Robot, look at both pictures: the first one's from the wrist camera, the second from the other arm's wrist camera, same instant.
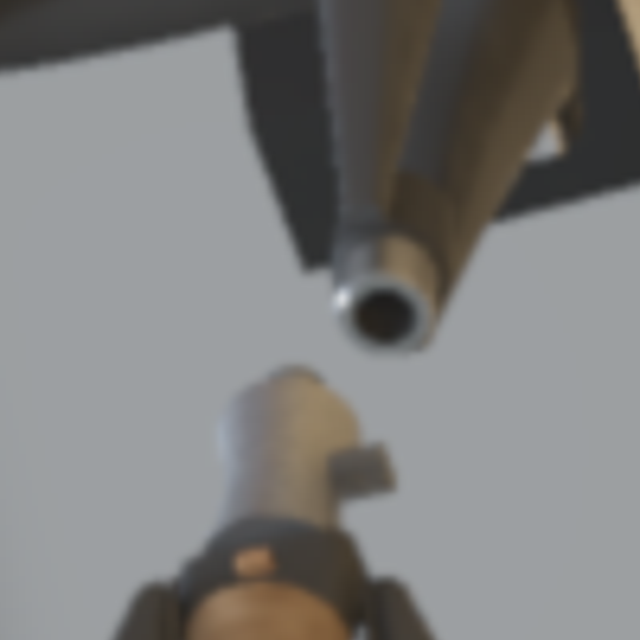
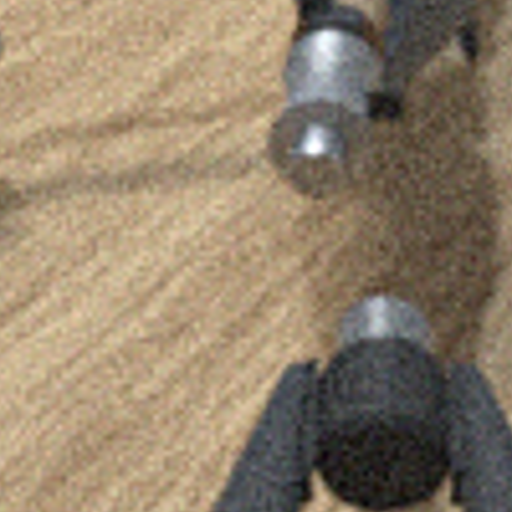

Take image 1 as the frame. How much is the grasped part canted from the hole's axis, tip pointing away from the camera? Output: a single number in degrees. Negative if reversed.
-1
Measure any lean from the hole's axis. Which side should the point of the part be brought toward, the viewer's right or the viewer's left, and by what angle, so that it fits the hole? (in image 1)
The viewer's right, 3°
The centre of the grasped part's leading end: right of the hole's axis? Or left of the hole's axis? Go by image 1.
left
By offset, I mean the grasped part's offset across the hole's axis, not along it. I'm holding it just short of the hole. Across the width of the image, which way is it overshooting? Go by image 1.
To the left.
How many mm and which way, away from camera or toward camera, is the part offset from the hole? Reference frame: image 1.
6.1 mm toward the camera.
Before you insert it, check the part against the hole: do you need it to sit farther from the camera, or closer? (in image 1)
Farther
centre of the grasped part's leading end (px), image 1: [294, 391]
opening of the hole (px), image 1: [385, 316]
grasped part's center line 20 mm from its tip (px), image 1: [281, 512]
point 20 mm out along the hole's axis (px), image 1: [373, 413]
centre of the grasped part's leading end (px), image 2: [315, 176]
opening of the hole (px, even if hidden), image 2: [384, 335]
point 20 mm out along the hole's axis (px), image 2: [384, 241]
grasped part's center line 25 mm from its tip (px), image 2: [330, 90]
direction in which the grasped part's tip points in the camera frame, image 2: [-0.06, 0.53, -0.84]
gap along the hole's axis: 27.2 mm
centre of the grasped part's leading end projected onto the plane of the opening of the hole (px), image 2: [306, 297]
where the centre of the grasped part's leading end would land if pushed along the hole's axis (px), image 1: [318, 260]
